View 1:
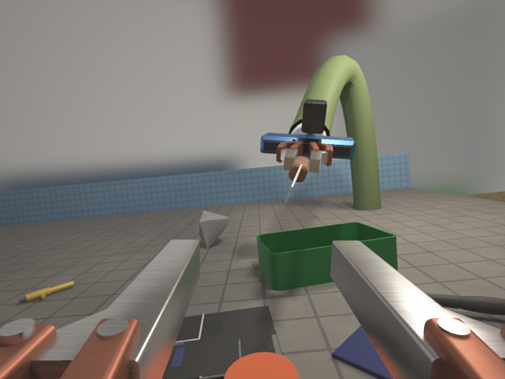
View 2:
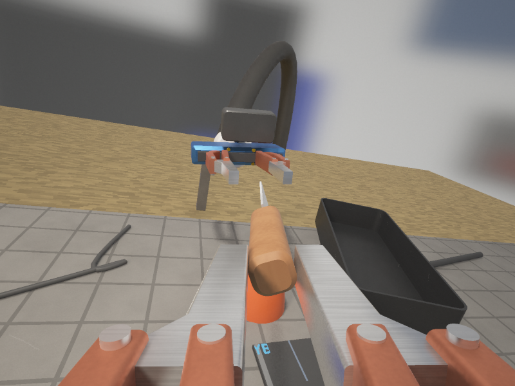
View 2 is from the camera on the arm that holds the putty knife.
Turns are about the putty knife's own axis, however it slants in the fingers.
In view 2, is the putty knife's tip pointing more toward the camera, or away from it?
away

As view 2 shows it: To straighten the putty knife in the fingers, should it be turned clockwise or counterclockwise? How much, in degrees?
clockwise, 17°

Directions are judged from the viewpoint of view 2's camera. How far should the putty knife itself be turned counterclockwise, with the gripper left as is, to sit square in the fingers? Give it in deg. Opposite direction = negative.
-17

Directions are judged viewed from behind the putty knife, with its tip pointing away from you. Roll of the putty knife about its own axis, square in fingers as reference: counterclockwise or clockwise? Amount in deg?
counterclockwise, 17°
